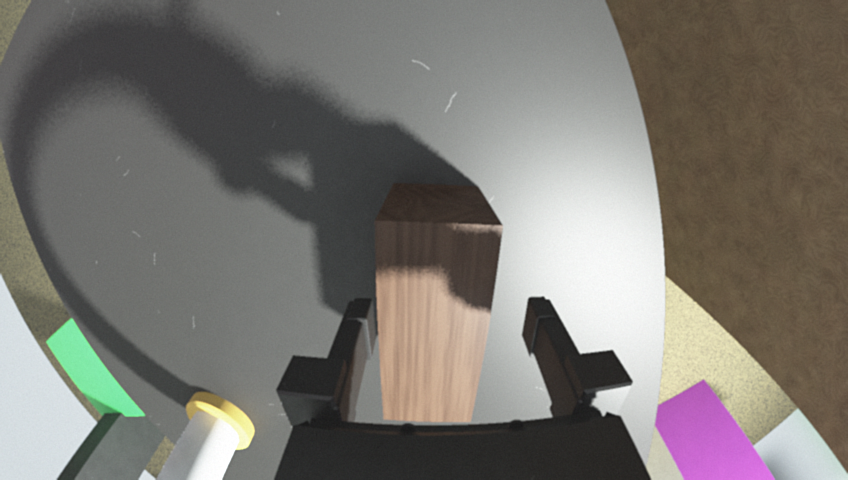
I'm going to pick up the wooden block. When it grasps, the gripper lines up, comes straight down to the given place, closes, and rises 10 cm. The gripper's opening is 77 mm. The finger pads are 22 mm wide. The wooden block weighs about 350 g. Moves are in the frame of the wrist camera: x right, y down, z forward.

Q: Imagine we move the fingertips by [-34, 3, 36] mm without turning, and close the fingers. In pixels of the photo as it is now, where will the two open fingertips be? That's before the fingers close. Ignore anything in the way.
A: [330, 308] and [453, 310]

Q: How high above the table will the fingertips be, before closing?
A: 43 mm

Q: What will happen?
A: A finger hits the wooden block on the way in.
